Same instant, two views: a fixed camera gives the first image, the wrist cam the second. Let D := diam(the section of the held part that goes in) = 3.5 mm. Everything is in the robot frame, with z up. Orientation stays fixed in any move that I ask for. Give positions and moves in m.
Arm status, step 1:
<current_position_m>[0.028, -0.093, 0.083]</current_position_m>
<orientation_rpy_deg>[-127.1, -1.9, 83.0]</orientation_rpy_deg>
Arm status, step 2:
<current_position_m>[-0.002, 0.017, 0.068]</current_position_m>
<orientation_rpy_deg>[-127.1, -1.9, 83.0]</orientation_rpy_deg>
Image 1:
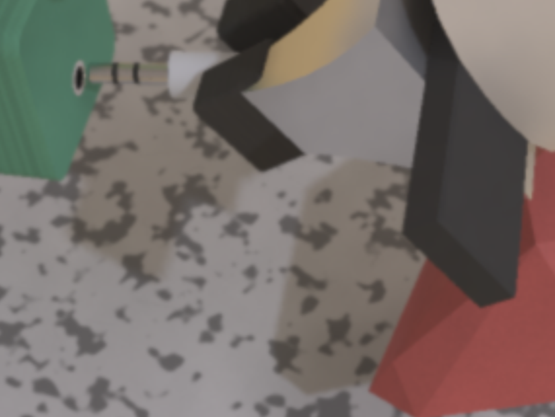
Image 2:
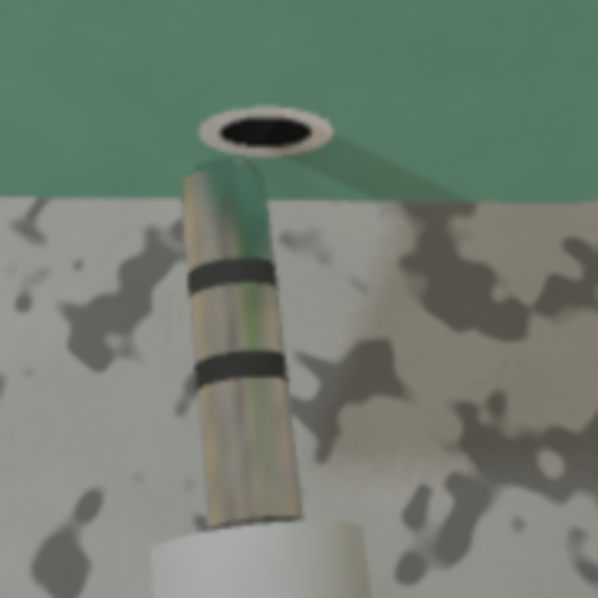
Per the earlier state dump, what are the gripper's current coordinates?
[-0.002, 0.017, 0.068]
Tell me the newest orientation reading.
[-127.1, -1.9, 83.0]
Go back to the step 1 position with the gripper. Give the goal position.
[0.028, -0.093, 0.083]
